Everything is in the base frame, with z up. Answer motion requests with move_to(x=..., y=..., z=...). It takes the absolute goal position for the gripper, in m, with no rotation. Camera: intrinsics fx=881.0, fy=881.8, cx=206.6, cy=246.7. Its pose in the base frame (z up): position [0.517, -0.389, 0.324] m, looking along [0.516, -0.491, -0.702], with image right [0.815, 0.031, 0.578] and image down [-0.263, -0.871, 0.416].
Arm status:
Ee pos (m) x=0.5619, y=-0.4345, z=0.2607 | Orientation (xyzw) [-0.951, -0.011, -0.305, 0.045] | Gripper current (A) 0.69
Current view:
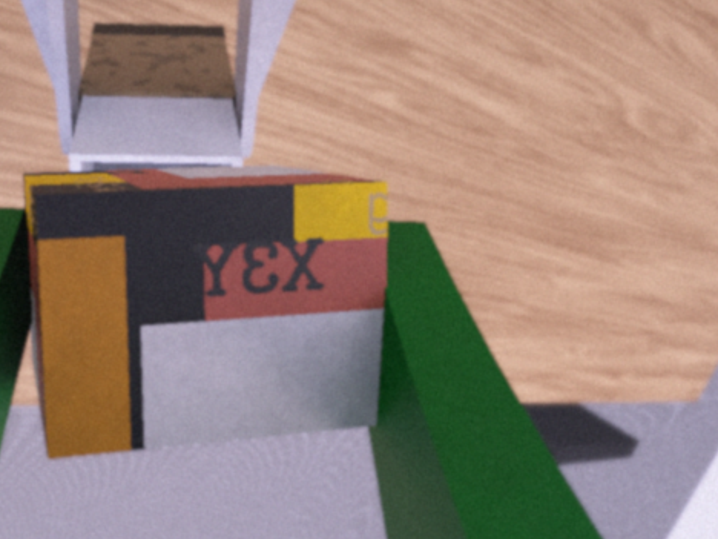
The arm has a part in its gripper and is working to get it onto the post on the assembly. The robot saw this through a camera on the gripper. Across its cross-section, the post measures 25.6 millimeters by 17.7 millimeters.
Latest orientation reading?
[-0.951, -0.011, -0.305, 0.045]

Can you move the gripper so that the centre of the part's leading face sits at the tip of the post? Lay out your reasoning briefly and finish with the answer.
Now at x=0.5619, y=-0.4345, z=0.2607
Move by x=0.0167, y=-0.0090, z=-0.0258
x: 0.5619 + 0.0167 = 0.5786
y: -0.4345 - 0.0090 = -0.4435
z: 0.2607 - 0.0258 = 0.2349
=> move_to(x=0.5786, y=-0.4435, z=0.2349)
